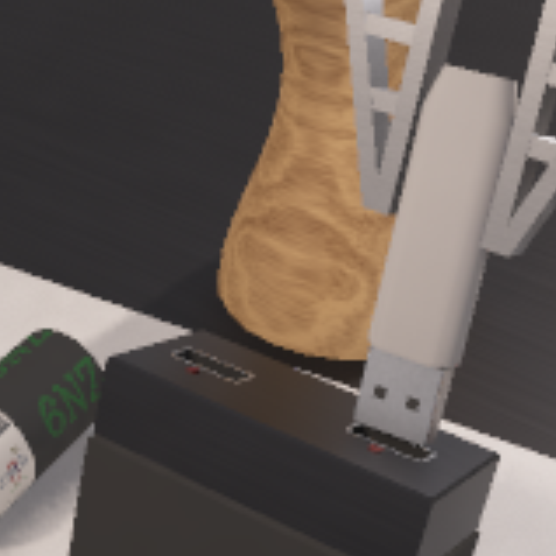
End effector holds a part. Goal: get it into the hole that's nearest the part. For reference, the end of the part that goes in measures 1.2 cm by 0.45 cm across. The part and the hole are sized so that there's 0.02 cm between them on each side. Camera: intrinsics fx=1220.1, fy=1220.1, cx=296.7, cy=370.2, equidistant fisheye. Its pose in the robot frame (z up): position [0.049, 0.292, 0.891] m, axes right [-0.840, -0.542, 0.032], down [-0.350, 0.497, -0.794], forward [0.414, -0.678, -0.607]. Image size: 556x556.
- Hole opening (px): (390,441)
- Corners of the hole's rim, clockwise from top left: (347,430), (362,422), (434,453), (420,461)
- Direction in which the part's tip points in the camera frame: [-0.21, 0.94, 0.27]
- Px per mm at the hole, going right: 6.8
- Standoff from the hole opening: 1.6 mm
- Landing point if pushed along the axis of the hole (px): (390,441)

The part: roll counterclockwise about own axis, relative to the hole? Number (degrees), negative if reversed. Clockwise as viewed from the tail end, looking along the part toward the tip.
1.0

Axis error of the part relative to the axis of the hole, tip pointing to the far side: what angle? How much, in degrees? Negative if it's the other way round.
-3.7

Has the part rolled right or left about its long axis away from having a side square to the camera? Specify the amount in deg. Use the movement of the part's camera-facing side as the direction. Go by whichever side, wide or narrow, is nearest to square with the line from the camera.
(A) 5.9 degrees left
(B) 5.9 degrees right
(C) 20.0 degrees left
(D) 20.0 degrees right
C

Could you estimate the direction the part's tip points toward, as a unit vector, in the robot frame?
[-0.04, 0.40, -0.92]
